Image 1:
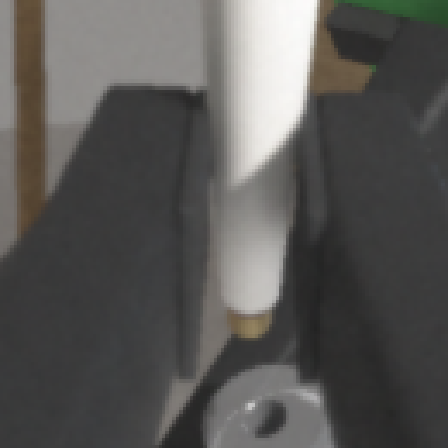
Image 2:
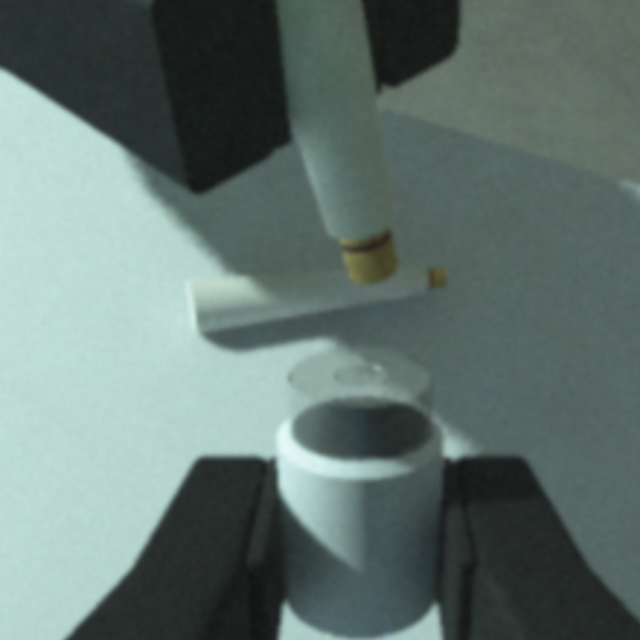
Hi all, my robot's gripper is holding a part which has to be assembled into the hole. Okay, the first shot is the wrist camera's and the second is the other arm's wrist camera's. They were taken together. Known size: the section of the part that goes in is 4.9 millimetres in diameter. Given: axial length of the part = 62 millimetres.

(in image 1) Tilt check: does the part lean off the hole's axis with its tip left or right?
Left
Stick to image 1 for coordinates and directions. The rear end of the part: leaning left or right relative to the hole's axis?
Right
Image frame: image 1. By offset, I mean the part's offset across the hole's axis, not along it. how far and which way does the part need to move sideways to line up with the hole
2.7 mm left
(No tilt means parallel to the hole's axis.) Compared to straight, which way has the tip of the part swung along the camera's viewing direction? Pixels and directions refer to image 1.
Away from the camera
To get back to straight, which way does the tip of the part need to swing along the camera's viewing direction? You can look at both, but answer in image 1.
Toward the camera
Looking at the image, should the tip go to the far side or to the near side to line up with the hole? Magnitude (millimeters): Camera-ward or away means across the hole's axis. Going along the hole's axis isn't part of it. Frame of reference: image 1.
3.3 mm to the near side
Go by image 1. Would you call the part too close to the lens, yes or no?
No
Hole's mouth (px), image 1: (264, 417)
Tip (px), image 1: (248, 321)
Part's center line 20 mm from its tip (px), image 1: (252, 196)
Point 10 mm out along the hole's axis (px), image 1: (241, 365)
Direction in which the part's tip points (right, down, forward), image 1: [-0.02, 0.76, 0.65]
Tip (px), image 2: (374, 271)
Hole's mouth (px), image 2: (360, 375)
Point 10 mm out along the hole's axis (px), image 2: (360, 284)
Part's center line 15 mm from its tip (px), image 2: (336, 120)
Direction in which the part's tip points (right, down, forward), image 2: [0.23, 0.73, 0.65]
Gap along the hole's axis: 12.7 mm
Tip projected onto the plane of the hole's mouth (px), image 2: (373, 391)
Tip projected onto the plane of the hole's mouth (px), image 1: (276, 388)
